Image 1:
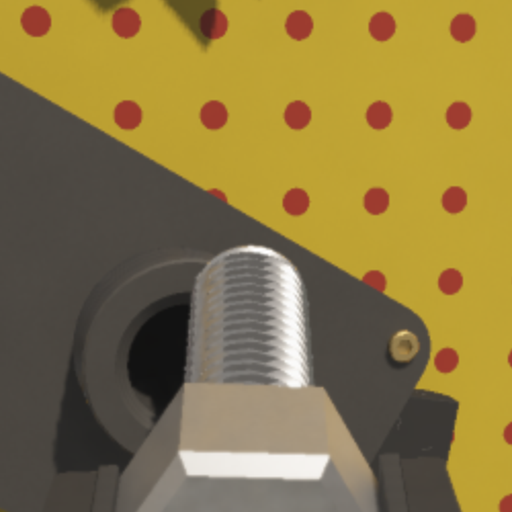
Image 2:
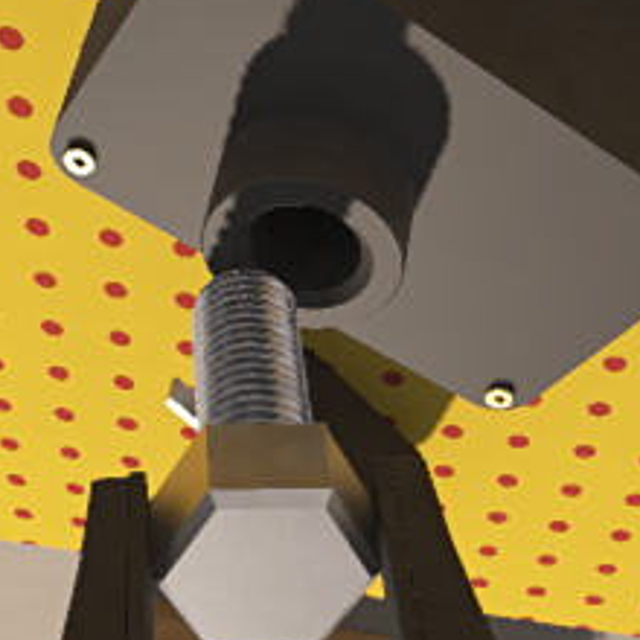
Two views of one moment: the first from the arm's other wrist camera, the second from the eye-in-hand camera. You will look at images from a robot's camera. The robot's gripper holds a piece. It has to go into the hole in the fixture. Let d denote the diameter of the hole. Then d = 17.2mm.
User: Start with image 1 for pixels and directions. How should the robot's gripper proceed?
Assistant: Tilt the piece's rear end 12° to the right and 17° toward the top of the picture, pivoting on its leading end. Move the piece 8 mm to the left and 10 mm toward the bottom of the picture. Then push it straight in.
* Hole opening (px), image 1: [190, 367]
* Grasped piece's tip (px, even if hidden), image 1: [249, 296]
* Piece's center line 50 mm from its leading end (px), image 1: [249, 502]
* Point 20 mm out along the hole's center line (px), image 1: [217, 399]
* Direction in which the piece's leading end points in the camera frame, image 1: [0.00, -0.56, 0.83]
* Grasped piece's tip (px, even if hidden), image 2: [244, 312]
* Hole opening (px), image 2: [302, 258]
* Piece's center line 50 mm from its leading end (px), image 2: [262, 520]
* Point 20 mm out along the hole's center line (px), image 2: [280, 362]
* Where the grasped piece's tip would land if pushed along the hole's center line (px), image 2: [247, 299]
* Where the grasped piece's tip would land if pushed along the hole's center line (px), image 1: [245, 293]
